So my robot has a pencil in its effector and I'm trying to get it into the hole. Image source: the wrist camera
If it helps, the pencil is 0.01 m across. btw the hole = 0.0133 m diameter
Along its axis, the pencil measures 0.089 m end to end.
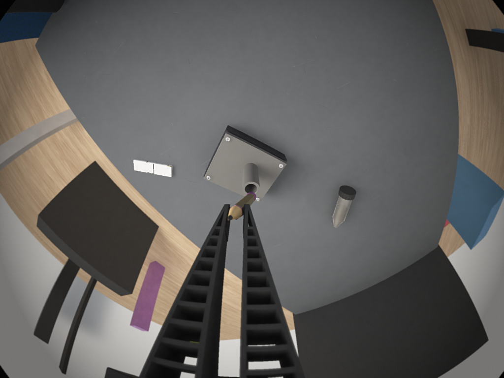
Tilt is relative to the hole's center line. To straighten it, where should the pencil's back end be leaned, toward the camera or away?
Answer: It should be leaned away from the camera.
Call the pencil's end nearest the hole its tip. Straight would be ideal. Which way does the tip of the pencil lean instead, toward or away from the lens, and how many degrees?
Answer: Away from the lens, 28°
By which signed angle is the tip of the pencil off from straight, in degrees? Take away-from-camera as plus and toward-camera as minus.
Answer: +28°
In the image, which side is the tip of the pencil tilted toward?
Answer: Right
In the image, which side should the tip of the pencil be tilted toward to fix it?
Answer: Left
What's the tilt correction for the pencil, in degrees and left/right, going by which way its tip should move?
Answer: 9° left
